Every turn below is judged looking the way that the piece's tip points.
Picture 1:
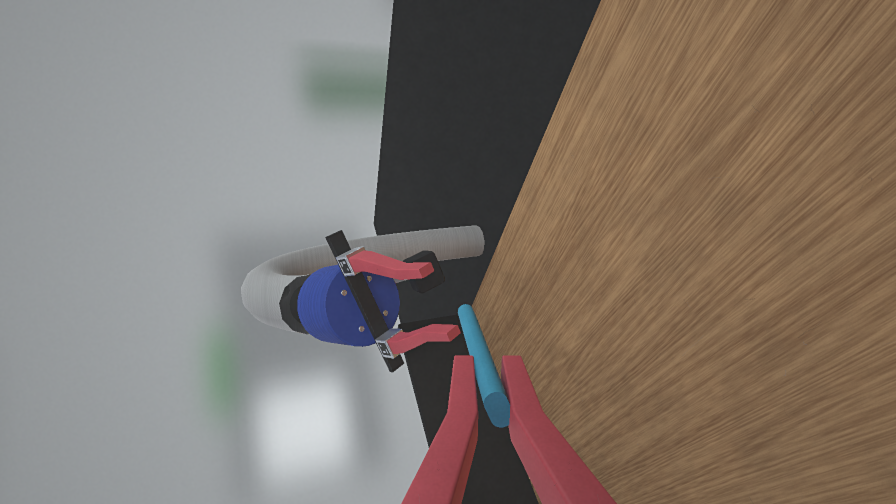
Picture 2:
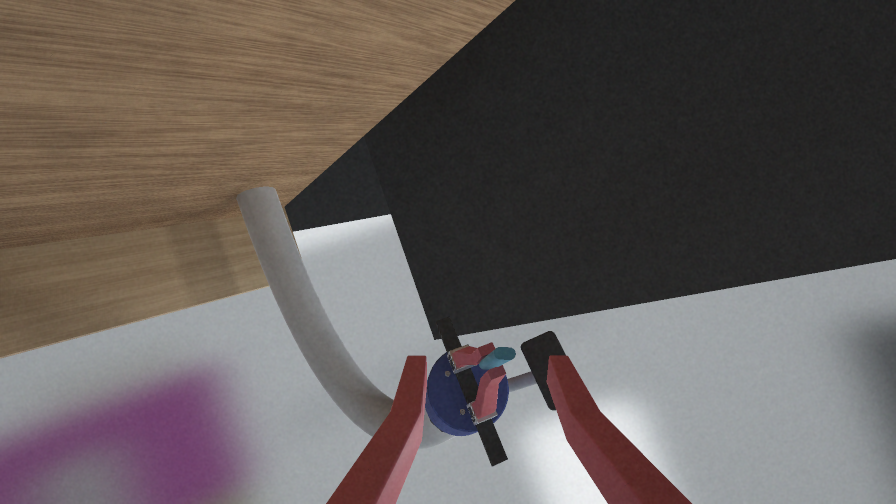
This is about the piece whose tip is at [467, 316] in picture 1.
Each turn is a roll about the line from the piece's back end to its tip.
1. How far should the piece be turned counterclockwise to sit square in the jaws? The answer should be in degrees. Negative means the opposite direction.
-23
